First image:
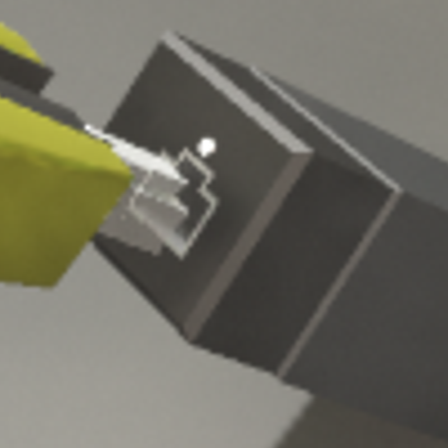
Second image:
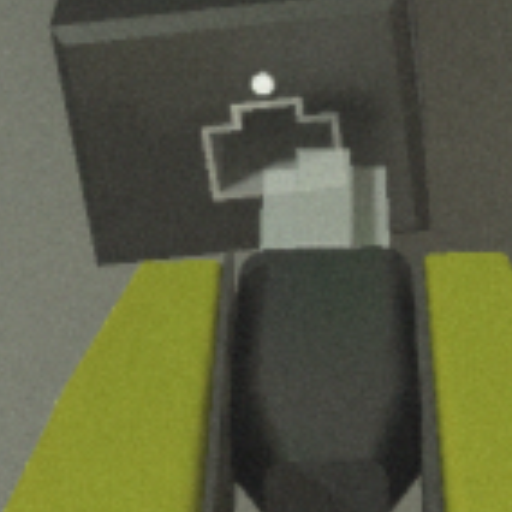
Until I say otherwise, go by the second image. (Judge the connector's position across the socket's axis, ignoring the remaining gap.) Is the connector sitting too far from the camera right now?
No

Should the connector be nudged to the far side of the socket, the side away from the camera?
Yes

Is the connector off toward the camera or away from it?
toward

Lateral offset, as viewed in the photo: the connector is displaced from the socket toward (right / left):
Right

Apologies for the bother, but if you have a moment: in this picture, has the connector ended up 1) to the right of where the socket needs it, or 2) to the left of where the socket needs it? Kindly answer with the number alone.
1

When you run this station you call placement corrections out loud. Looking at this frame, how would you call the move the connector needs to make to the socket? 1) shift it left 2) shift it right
1

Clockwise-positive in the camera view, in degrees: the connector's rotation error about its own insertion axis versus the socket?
5°
